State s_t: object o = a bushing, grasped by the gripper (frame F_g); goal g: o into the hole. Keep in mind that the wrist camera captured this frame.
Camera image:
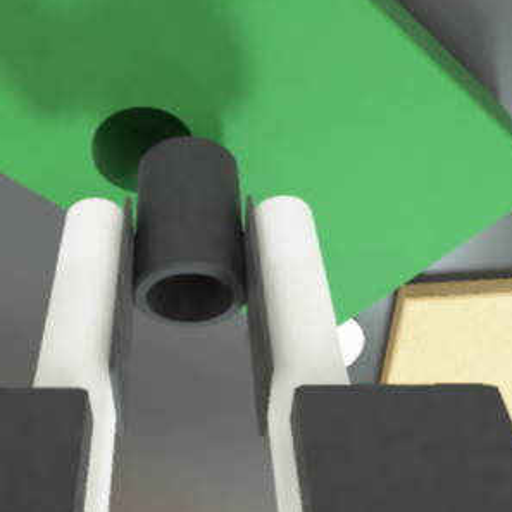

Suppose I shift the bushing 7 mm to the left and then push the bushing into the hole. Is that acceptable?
Not yet. Swing the bushing's back end 9.3 deg toward the viewer, pivoting on its leading end. Then make that move, and push it straight in.
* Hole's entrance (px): (143, 152)
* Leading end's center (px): (188, 173)
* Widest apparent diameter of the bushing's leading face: 100 px
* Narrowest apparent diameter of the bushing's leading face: 70 px
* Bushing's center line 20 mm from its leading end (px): (189, 286)
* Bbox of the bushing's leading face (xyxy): [138, 136, 238, 206]
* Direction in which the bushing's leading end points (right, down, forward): [0.00, -0.75, 0.66]
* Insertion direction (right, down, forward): [-0.02, -0.63, 0.78]
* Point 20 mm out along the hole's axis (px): (139, 241)
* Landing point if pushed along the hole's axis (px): (187, 154)
